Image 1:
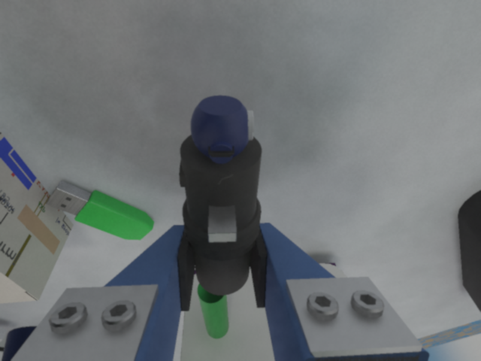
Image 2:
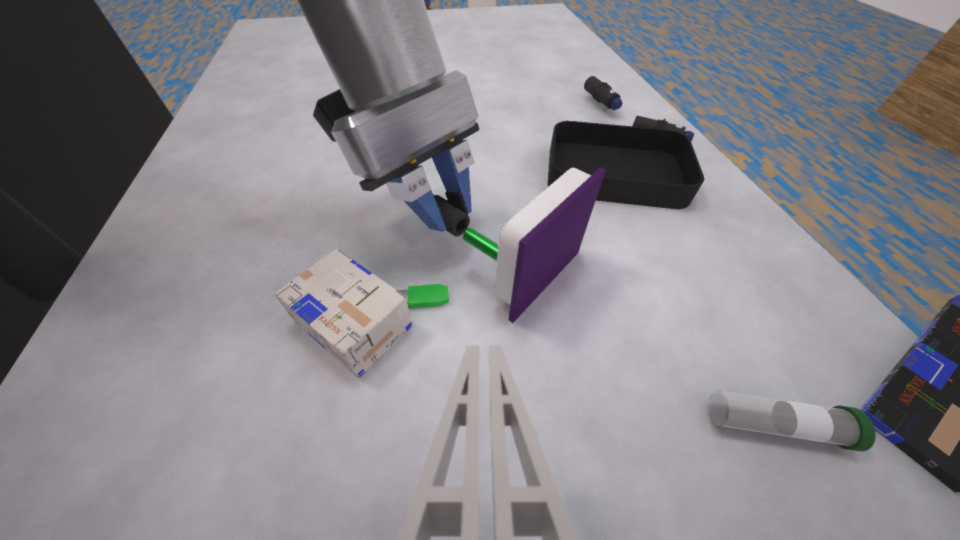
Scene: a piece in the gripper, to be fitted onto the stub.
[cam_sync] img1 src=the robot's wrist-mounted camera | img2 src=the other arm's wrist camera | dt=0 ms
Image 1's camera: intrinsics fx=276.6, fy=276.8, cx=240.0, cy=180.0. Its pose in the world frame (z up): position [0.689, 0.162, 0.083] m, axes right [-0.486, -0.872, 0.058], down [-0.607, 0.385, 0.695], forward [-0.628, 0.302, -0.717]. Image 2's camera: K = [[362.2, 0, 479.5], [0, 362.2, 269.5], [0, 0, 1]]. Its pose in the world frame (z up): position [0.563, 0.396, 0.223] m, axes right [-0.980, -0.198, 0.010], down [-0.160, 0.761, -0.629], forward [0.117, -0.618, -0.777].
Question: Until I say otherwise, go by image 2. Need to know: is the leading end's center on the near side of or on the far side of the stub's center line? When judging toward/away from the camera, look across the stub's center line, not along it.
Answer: far side
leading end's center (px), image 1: (222, 269)
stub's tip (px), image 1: (211, 288)
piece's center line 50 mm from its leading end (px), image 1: (221, 152)
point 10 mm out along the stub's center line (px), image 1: (209, 275)
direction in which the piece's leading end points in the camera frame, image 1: [-0.04, 0.74, 0.67]
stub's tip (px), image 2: (467, 233)
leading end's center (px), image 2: (461, 225)
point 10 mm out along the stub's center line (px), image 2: (457, 227)
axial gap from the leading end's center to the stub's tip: 10.2 mm
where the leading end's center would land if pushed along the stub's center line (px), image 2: (471, 232)
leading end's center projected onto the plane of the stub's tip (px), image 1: (224, 283)
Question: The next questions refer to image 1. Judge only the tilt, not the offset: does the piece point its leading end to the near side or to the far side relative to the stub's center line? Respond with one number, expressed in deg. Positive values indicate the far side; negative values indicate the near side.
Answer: -2
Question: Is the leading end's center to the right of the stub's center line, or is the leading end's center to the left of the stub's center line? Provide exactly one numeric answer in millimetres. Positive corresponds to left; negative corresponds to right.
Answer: -4.7
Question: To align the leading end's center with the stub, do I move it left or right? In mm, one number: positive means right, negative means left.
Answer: -4.7
